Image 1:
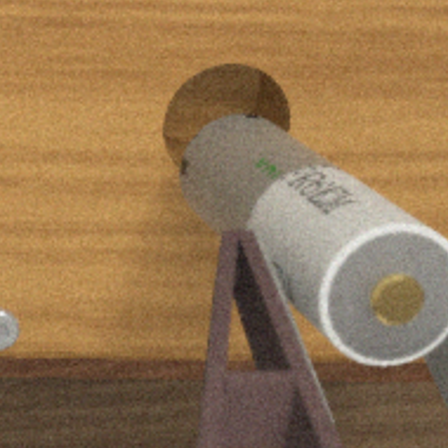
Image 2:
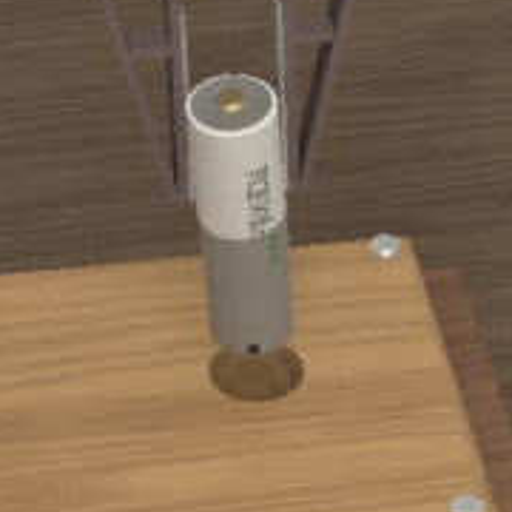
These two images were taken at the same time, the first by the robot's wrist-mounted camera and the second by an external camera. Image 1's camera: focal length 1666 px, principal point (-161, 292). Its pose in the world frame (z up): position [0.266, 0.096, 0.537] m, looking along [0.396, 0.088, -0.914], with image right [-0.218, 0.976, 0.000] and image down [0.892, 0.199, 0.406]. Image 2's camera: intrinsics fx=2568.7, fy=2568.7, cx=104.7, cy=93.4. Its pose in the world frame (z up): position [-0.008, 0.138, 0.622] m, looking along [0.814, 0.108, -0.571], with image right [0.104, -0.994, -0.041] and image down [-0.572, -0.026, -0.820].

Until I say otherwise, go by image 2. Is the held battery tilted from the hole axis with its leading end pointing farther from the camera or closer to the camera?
farther
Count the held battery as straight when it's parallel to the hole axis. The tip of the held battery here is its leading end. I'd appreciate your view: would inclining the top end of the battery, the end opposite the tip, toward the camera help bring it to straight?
No
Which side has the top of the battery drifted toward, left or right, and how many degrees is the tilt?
Left, 3°
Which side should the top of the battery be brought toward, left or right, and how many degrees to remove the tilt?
Right, 3°
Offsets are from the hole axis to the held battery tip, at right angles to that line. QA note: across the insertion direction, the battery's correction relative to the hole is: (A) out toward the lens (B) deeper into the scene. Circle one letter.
A
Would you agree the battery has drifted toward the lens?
No
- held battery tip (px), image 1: (235, 170)
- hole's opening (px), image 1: (226, 125)
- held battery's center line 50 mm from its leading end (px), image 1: (394, 297)
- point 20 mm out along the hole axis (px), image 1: (263, 179)
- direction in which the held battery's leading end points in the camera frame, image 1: [-0.08, -0.31, 0.95]
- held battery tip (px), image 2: (252, 325)
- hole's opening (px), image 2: (256, 370)
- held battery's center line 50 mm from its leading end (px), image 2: (231, 103)
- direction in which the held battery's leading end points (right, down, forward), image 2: [0.10, 0.75, 0.65]
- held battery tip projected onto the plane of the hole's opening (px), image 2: (252, 356)
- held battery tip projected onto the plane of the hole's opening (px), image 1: (223, 151)
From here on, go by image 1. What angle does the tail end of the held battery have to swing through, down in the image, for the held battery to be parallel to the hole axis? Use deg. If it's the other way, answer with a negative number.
6
